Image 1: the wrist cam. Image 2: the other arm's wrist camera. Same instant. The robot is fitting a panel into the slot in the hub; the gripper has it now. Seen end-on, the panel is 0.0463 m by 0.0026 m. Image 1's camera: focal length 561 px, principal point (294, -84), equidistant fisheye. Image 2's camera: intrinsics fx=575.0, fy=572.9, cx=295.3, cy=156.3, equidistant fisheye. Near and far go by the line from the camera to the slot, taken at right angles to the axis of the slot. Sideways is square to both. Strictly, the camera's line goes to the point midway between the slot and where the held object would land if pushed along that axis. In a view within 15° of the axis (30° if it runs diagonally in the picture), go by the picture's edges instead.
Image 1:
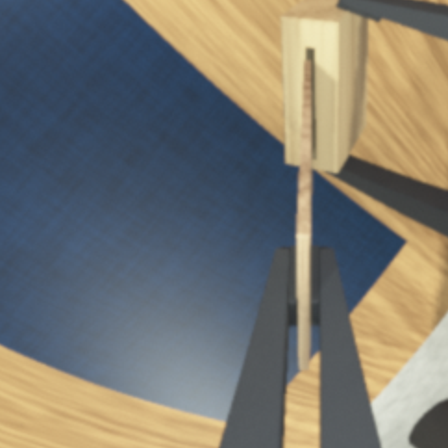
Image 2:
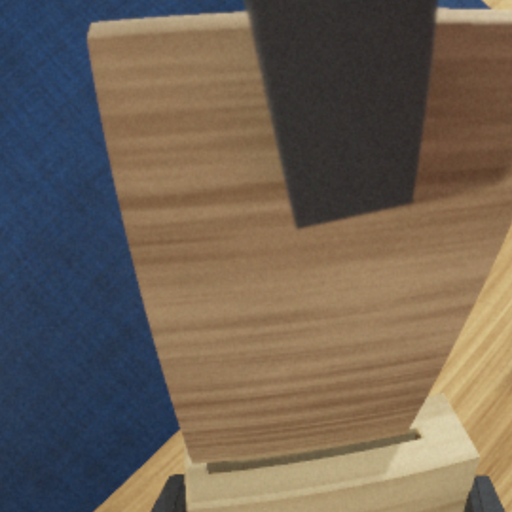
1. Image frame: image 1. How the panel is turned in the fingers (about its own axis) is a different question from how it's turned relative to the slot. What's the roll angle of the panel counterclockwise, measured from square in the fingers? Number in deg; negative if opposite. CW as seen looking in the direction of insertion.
-0.3

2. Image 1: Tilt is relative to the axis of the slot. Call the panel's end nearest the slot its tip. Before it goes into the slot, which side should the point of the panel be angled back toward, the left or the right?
It should be angled back toward the right.

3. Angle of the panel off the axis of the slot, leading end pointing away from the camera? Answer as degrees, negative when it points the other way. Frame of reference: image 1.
+12.8

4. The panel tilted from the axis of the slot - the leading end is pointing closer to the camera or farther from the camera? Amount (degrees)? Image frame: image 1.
12.8 deg farther

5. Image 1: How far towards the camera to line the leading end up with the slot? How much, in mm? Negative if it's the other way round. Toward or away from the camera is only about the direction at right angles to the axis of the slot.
+2.6

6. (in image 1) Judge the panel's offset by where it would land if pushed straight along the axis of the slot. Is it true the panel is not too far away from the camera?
No
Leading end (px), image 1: (308, 117)
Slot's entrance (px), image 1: (310, 106)
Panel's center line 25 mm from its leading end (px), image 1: (307, 152)
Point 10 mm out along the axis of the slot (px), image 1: (300, 118)
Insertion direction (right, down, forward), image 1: [0.38, -0.14, 0.91]
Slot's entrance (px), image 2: (316, 451)
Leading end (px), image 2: (300, 446)
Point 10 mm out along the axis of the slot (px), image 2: (315, 421)
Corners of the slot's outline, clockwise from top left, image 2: (206, 460), (417, 426), (422, 437), (207, 472)
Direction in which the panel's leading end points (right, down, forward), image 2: [-0.05, 0.76, 0.65]
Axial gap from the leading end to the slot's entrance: 2.8 mm
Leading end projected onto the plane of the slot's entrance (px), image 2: (301, 454)
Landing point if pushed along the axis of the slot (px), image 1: (310, 114)
